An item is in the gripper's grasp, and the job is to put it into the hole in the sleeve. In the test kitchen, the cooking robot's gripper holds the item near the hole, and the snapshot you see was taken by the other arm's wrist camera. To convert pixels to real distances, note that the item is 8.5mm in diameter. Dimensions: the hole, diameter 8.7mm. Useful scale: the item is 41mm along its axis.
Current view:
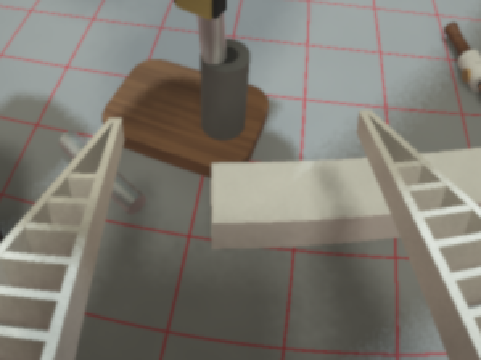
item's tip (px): (214,56)
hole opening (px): (225,54)
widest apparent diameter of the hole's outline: 26 px
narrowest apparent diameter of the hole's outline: 18 px
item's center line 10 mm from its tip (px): (212,32)
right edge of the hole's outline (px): (238,54)
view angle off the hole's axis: 47°
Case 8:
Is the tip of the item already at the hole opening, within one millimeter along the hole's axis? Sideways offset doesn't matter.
yes
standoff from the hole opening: 0.6 mm
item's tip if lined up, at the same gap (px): (225,53)
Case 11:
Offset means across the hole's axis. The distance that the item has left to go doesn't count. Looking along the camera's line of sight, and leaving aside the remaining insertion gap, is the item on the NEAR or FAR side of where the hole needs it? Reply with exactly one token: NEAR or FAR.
NEAR
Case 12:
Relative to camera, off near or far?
Near
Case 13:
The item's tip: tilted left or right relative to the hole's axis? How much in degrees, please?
5° right
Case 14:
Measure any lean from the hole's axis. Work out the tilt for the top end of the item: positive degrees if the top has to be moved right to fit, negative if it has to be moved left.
+5°
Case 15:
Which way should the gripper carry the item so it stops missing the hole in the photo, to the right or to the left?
It should carry it to the right.
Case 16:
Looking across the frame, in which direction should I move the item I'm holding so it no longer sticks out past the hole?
To the right.
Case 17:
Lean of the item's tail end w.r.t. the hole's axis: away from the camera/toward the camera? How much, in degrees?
3° away
